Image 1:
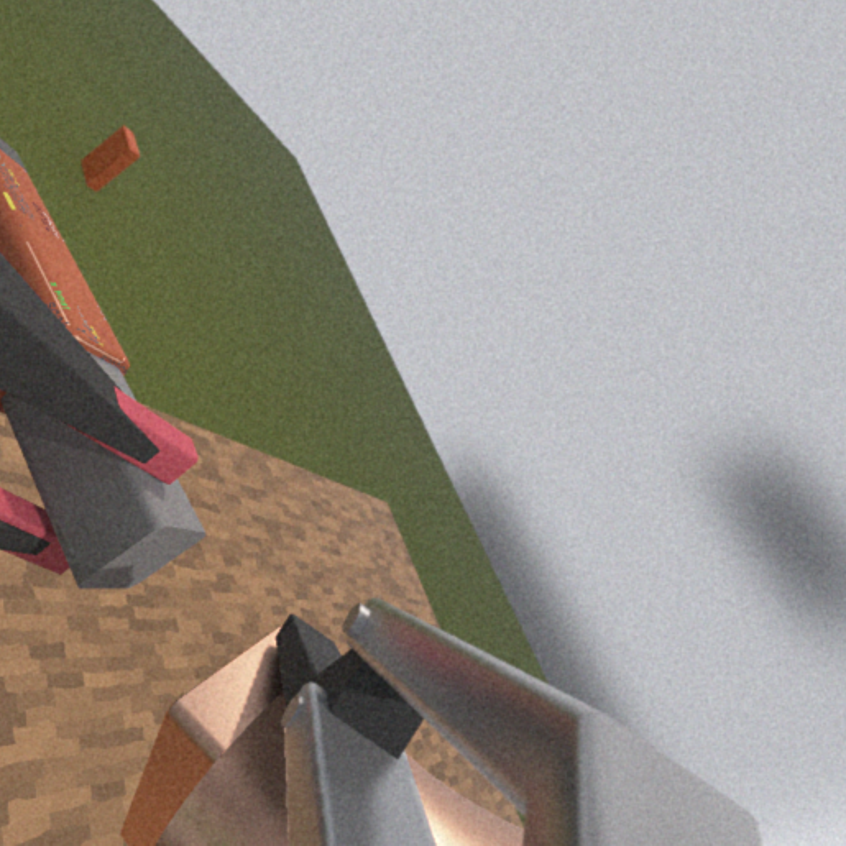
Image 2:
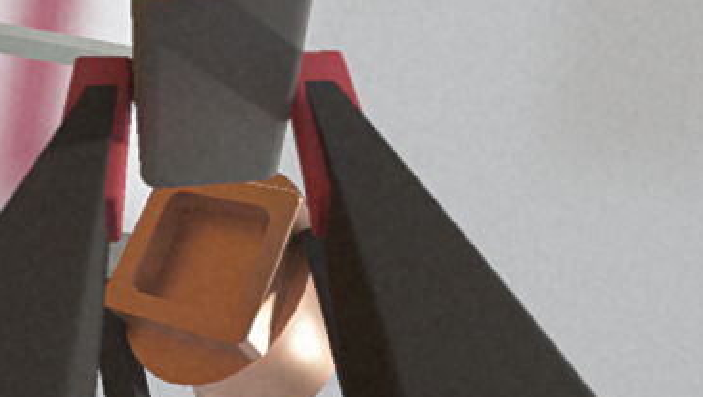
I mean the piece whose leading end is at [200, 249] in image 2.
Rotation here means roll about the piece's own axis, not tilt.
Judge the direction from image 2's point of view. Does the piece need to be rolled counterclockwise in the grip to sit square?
Yes
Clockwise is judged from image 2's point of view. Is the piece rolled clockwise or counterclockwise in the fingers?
Clockwise
